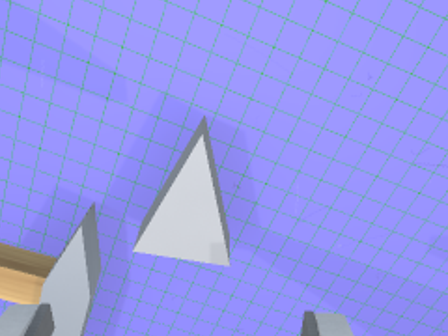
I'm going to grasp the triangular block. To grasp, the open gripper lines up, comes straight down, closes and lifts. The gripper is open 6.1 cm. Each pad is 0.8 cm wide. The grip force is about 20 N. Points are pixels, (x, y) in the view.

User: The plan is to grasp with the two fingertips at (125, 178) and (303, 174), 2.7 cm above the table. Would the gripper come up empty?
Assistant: Yes
